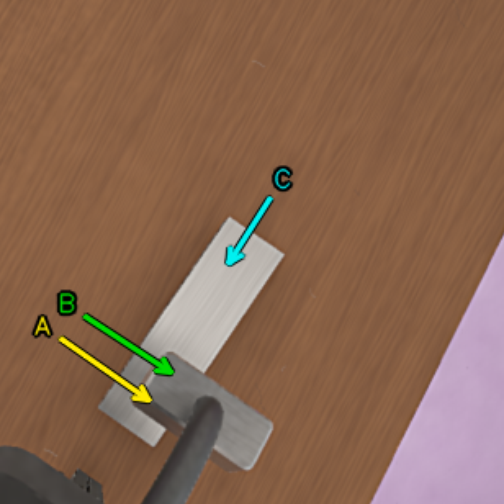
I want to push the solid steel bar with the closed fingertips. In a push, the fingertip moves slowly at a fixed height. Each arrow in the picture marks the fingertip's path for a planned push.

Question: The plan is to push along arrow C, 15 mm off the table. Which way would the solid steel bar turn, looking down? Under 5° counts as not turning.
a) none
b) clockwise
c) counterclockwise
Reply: a
